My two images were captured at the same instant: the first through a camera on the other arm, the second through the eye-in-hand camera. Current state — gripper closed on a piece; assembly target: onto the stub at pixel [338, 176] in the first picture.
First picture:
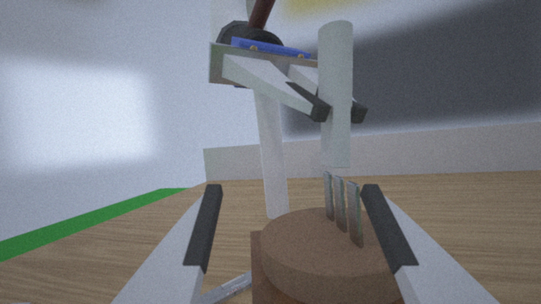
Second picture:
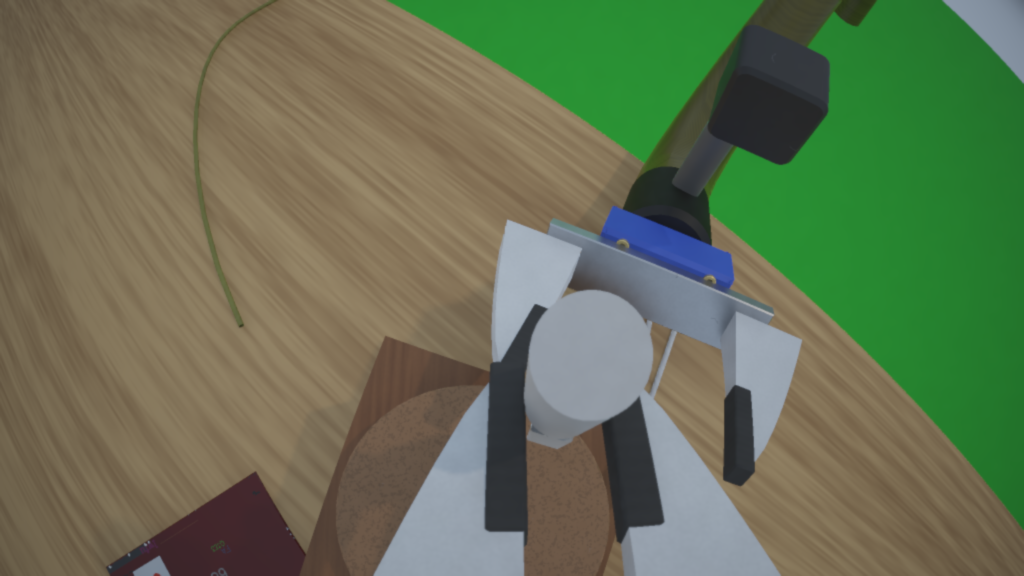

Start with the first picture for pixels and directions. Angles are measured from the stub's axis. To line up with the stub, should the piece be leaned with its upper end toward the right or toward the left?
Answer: Its upper end should be leaned toward the left.

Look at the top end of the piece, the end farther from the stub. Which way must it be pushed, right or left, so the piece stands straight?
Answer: Left

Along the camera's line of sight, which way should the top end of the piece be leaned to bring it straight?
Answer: Toward the camera

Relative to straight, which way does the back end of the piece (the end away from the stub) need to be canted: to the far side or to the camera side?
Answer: Camera side

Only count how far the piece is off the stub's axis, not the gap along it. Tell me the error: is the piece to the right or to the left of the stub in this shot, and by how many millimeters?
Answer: To the left, 1.4 millimeters

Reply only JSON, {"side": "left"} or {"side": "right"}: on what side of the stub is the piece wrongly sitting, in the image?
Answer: {"side": "left"}

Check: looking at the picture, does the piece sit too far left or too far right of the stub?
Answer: Too far left

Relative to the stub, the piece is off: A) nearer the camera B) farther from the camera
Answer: A
